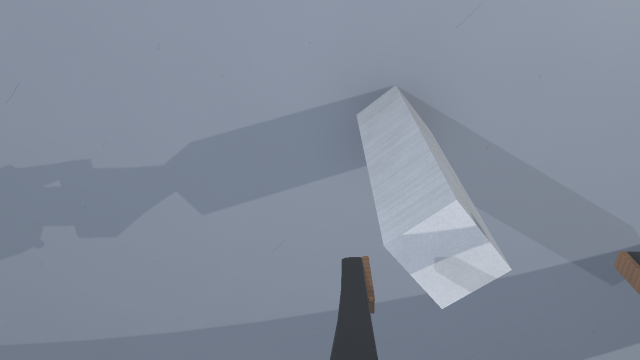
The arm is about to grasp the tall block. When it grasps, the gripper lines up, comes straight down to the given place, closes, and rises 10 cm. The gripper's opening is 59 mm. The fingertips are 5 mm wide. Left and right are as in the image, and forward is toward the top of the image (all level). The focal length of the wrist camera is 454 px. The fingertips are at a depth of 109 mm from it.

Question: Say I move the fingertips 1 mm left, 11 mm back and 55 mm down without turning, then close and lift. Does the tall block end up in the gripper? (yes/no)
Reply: yes
